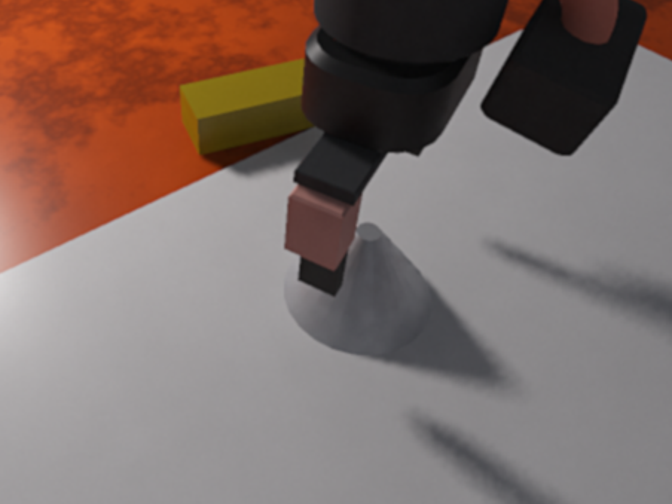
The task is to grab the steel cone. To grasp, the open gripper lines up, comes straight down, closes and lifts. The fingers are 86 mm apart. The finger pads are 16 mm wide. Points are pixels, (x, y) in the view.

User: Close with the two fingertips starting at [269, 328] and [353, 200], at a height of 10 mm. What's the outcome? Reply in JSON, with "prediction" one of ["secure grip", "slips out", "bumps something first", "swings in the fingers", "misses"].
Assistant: {"prediction": "slips out"}
